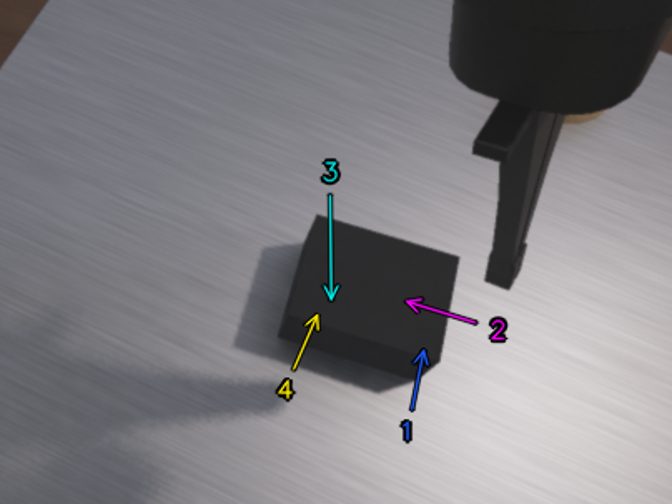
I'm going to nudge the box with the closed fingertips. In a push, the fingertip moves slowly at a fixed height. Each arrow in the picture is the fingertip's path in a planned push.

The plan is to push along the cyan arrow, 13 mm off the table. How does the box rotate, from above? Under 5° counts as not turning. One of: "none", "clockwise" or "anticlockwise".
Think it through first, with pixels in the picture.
The push goes from (330, 195) to (331, 299).
In the picture, it goes mostly down.
The center of mass is at (366, 297). Projected to the push's height, it's at (364, 301).
The push's line passes left of the center of mass.
Pushing down, left of the center of mass, turns it counterclockwise.
Answer: anticlockwise
